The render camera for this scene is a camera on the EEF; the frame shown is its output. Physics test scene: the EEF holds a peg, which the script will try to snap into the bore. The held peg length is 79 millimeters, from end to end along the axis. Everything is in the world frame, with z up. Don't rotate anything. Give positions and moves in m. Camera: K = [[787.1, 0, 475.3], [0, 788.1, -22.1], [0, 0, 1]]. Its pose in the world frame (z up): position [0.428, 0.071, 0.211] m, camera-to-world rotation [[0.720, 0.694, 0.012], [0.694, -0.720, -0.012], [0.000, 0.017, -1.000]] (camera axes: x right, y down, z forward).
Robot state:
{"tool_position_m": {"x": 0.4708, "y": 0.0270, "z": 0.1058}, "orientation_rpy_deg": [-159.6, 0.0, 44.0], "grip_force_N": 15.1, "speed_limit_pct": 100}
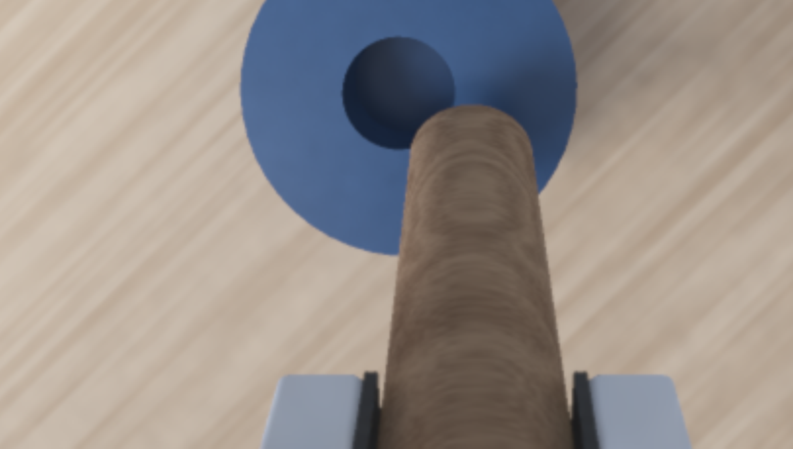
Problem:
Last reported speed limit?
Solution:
100%
